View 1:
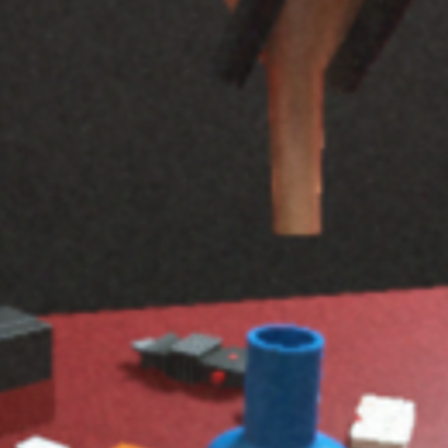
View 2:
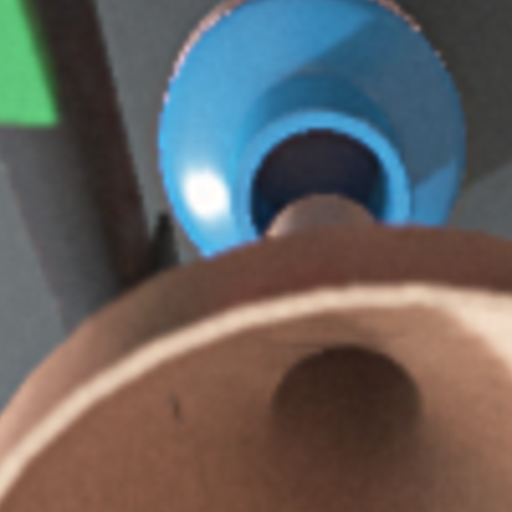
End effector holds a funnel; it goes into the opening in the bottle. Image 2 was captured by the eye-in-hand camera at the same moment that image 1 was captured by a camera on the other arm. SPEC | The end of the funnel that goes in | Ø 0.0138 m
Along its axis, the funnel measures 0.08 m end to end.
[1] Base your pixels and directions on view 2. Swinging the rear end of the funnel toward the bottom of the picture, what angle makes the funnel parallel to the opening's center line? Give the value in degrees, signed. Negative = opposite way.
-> -6.6
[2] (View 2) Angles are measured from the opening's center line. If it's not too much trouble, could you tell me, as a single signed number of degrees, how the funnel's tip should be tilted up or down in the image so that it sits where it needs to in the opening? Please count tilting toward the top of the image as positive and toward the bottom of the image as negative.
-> -6.6°
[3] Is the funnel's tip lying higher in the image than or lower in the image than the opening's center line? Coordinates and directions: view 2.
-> Higher
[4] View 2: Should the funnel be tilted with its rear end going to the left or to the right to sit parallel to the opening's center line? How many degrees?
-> 0.7° left
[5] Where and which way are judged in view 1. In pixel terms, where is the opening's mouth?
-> (285, 337)
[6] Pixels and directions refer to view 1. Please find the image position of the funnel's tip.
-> (296, 231)
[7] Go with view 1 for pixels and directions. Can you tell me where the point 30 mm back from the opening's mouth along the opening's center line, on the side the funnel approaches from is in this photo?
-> (293, 224)
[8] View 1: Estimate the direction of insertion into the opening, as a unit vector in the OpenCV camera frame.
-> [-0.06, 0.93, 0.36]
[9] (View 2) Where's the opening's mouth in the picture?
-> (321, 203)
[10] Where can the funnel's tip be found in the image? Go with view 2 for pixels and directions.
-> (324, 250)
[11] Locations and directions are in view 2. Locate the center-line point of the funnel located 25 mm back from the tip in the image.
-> (338, 350)
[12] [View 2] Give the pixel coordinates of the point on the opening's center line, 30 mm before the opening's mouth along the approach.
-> (330, 264)
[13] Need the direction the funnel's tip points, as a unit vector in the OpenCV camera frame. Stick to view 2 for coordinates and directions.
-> [-0.10, -0.52, 0.85]
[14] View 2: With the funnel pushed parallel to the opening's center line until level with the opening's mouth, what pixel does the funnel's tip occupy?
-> (317, 194)
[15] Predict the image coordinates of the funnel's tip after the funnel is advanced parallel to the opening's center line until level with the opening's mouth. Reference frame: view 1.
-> (289, 338)
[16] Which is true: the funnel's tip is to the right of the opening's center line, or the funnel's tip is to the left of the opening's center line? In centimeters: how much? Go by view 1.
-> 0.09 cm right
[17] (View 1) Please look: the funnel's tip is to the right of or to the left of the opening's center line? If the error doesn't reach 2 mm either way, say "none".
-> none
